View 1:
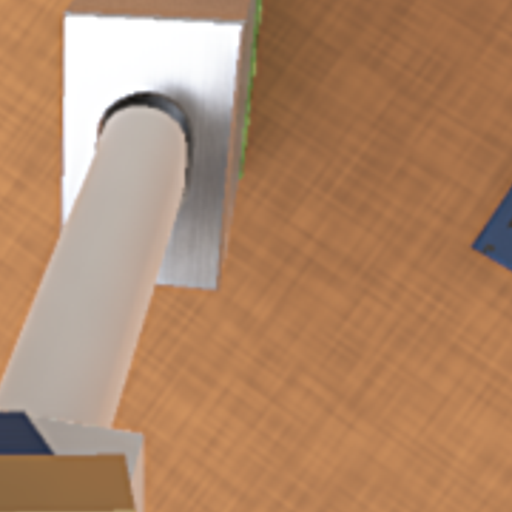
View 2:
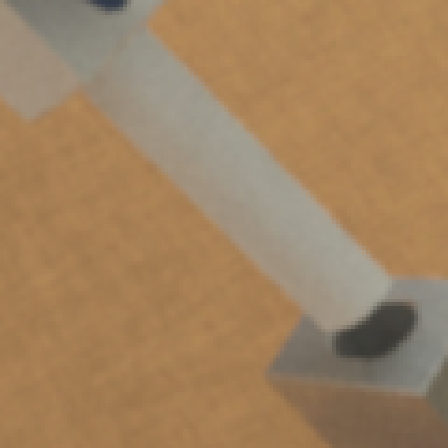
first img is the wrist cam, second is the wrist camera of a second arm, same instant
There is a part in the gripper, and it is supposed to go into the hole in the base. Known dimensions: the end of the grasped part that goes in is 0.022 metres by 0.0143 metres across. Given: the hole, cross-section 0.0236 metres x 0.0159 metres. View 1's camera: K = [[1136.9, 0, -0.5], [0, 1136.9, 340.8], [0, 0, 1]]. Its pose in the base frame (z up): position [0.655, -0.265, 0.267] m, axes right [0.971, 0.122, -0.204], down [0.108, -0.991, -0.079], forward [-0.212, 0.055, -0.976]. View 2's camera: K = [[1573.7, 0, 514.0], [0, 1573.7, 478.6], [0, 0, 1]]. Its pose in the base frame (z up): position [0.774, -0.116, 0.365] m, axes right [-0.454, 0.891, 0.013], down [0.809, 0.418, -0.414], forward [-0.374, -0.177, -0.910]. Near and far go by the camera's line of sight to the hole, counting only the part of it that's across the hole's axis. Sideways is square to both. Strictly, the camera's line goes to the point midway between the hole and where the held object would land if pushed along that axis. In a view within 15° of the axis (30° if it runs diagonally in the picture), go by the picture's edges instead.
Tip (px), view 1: (143, 160)
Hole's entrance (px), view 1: (143, 160)
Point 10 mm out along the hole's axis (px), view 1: (135, 180)
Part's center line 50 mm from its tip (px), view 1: (69, 370)
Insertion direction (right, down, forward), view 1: [0.24, -0.48, 0.84]
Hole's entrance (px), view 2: (372, 327)
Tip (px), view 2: (357, 305)
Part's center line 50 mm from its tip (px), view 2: (185, 132)
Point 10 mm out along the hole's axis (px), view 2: (346, 297)
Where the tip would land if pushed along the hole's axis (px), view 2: (380, 332)
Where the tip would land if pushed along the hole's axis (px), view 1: (150, 142)
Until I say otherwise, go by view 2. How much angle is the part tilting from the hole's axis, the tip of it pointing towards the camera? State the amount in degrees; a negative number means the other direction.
16
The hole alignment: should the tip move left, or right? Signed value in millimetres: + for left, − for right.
0.6
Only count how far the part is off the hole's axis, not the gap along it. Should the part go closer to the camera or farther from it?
Farther
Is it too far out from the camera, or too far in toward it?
Too far in toward the camera, 3.5 mm.
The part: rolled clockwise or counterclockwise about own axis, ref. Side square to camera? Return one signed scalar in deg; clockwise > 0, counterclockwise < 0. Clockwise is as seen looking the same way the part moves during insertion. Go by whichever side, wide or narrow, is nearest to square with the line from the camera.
-28
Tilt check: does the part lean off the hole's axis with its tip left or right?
Right
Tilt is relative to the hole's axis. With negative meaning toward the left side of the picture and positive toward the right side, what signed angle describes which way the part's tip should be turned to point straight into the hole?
-4°
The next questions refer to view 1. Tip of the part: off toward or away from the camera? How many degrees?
Toward, 17°
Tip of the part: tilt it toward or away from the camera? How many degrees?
Away, 17°
